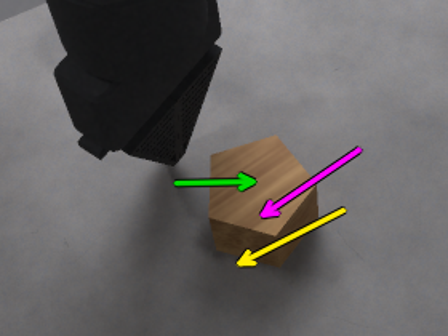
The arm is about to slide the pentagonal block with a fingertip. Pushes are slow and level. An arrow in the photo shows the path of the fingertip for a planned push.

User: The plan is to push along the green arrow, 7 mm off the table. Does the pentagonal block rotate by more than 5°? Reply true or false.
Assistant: true
